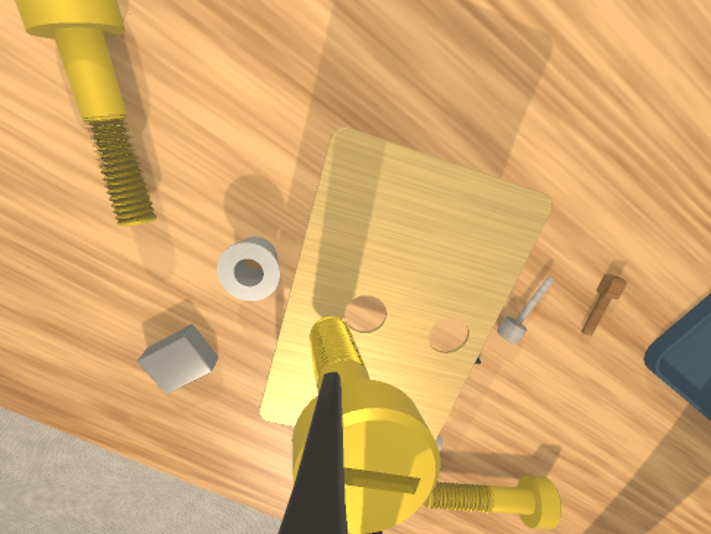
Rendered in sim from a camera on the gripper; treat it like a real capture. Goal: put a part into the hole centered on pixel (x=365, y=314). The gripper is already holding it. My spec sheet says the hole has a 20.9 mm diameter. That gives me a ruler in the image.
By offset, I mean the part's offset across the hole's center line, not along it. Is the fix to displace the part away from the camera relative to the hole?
No

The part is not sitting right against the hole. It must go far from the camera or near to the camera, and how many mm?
Near to the camera, by 4.3 mm.

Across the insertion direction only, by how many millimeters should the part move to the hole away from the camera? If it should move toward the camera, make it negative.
-4.3 mm

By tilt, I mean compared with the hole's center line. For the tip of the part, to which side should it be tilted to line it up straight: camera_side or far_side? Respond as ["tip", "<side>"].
["tip", "camera_side"]

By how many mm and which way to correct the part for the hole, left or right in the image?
18.2 mm right

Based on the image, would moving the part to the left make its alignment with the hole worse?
Yes

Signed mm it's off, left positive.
18.2 mm

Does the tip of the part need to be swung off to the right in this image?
Yes.

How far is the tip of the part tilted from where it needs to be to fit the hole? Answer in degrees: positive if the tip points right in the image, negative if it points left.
-6°
